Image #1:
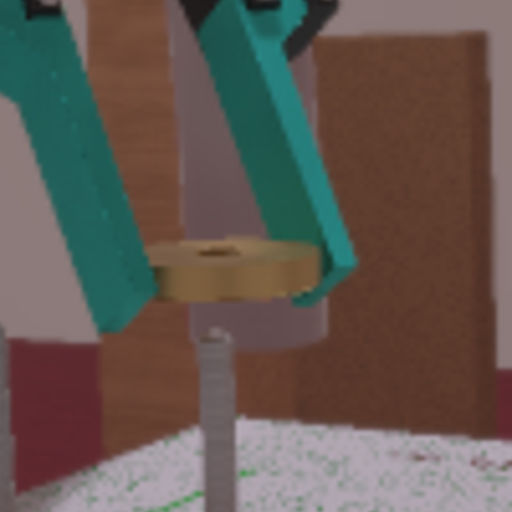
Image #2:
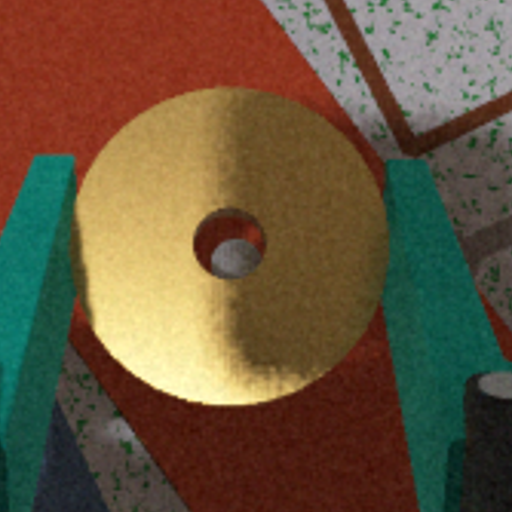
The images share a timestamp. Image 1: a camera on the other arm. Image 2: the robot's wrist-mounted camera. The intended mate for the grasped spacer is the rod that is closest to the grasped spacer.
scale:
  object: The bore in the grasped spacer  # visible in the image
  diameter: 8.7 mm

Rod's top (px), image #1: [214, 333]
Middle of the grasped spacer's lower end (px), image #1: [218, 286]
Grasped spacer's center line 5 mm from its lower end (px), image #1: [218, 259]
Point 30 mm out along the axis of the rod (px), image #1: [209, 172]
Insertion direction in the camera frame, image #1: [0.03, 1.00, 0.02]
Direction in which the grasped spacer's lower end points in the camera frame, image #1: [0.03, 1.00, 0.02]
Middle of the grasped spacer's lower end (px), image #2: [229, 250]
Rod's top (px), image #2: [236, 263]
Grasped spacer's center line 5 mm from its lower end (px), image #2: [229, 245]
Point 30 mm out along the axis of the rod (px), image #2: [238, 230]
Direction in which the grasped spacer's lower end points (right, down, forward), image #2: [-0.01, 0.16, 0.99]
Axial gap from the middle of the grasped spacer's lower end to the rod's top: 9 mm
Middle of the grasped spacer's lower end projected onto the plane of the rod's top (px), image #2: [229, 259]
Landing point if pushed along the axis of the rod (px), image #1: [220, 332]
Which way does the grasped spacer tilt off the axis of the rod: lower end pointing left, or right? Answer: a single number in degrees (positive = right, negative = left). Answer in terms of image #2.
0.0
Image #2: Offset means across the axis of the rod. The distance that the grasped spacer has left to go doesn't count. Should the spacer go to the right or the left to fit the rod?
It should go to the right.
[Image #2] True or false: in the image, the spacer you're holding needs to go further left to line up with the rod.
False
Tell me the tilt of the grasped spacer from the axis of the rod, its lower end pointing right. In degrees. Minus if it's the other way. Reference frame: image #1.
0.0
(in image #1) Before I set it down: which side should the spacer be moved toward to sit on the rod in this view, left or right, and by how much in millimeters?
Left, 1 millimeter
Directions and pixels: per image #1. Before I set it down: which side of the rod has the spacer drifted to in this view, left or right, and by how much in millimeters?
Right, 1 millimeter
